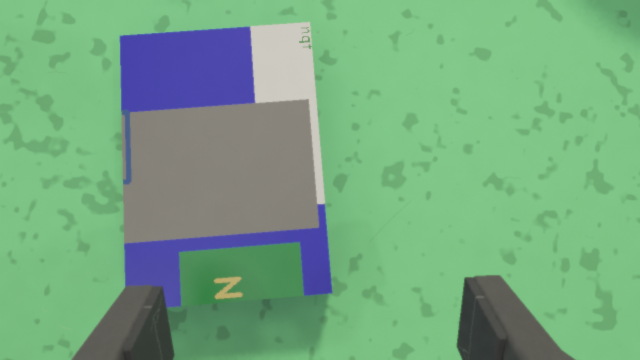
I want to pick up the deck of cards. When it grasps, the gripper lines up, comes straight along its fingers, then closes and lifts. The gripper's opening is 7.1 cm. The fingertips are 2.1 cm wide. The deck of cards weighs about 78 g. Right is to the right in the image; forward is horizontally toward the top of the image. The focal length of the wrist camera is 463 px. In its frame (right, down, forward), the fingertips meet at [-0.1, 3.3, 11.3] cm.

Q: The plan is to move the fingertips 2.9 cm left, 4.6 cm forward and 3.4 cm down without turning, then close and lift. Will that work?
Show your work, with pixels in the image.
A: Open fingertips: [120, 161] and [336, 155]
Their height above the table: 1.2 cm
Way in: clear.
The fingers overlap it by 1.3 cm from their tips.
Width at the pads: 6.3 cm
Once gripped, the pads press on it head-on.
Weight: about 78 g
Center of mass: [227, 164]
The pads can hold that.
Answer: Yes
